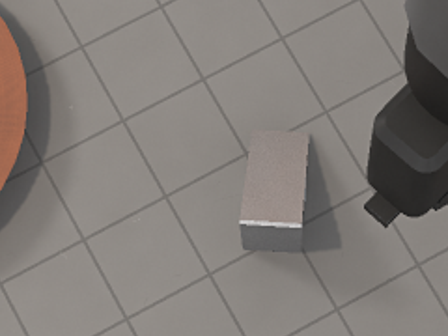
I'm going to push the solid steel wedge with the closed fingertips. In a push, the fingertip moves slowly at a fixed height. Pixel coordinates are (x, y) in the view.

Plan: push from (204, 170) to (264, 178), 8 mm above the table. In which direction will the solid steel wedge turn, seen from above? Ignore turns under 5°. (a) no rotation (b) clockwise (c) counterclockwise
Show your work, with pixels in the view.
In the view, it goes mostly right.
The center of mass is at (274, 199). Projected to the push's height, it's at (274, 204).
The push's line passes above the center of mass.
Pushing right, above the center of mass, turns it clockwise.
Answer: b
